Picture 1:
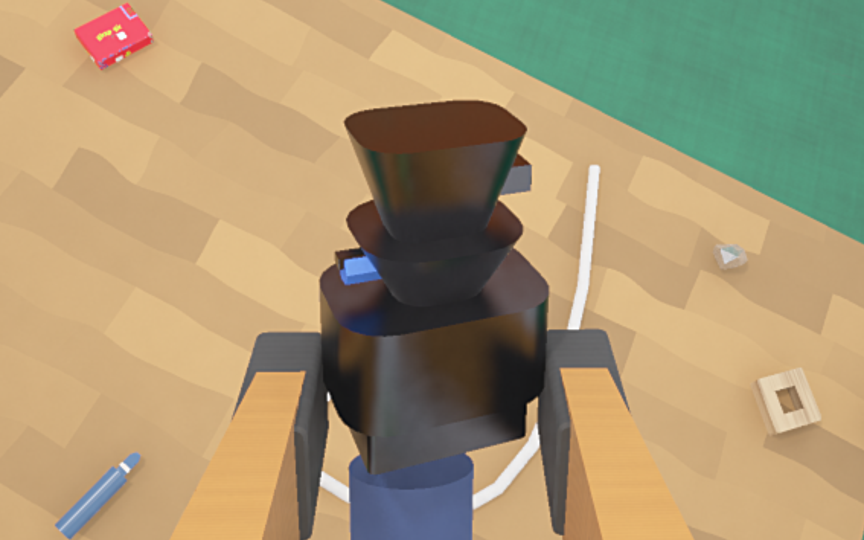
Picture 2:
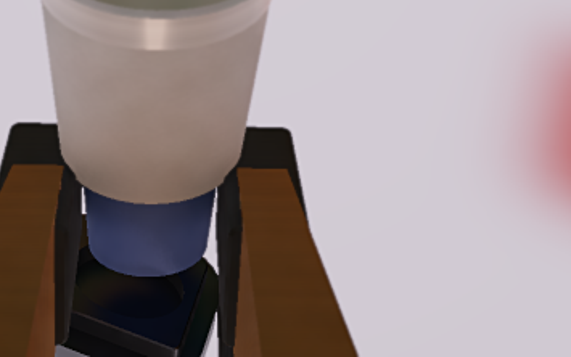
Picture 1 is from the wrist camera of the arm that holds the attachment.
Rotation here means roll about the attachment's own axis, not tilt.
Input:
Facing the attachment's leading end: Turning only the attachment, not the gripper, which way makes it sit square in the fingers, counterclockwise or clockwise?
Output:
counterclockwise

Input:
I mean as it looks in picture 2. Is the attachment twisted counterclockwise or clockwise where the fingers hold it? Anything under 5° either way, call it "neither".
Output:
clockwise

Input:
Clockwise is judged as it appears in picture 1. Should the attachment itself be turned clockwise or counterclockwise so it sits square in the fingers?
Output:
clockwise
